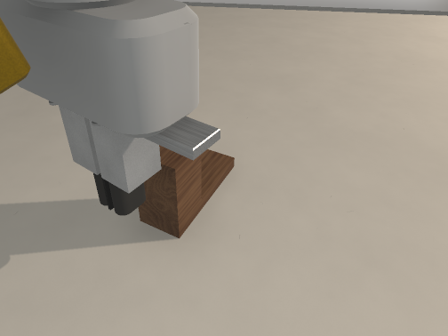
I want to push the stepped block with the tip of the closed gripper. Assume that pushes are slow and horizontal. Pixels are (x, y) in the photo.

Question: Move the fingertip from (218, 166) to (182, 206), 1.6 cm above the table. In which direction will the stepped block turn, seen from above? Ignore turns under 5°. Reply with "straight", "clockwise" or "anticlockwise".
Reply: clockwise
